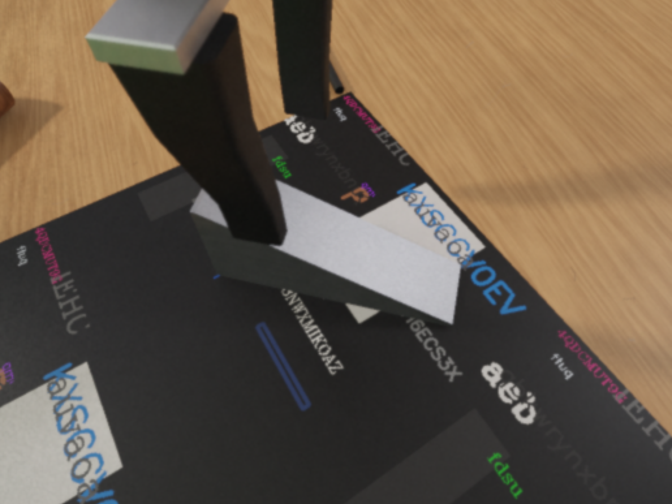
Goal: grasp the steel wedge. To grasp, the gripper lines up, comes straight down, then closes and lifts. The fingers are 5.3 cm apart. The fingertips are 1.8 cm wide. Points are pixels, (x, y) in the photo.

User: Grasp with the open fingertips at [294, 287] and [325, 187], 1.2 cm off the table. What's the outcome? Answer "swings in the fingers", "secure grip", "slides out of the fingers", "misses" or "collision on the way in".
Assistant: secure grip
